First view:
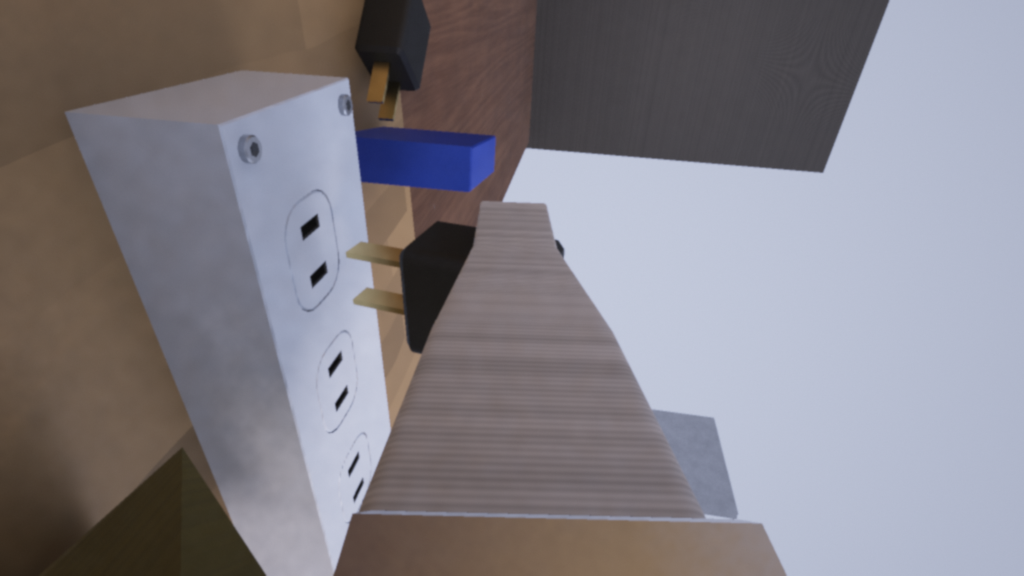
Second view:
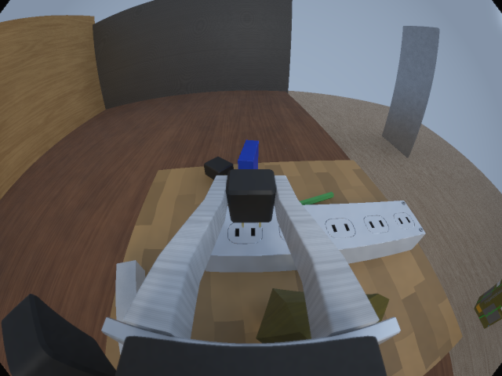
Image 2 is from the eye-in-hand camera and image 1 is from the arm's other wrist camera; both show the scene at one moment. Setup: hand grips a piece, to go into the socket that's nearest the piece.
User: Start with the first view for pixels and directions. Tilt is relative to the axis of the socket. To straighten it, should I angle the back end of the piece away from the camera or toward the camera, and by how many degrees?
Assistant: Away from the camera, 8.5 degrees
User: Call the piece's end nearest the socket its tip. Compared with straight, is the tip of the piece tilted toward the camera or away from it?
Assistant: The tip is tilted 8.5° away from the camera.
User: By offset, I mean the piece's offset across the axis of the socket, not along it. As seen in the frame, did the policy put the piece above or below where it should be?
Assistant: Below
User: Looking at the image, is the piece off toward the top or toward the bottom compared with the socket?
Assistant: It's off toward the bottom of the image.
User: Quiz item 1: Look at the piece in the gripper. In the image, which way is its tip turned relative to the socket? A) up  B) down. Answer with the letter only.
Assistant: A
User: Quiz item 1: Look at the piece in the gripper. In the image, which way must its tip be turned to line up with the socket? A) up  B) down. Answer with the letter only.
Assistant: B
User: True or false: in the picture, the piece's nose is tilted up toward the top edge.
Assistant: True
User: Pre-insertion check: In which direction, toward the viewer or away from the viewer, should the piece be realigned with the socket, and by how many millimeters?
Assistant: Toward the viewer, 3 mm
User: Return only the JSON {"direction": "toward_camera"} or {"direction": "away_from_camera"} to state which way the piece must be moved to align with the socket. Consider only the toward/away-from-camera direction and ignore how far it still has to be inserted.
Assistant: {"direction": "toward_camera"}
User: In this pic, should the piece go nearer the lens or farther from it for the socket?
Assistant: Nearer
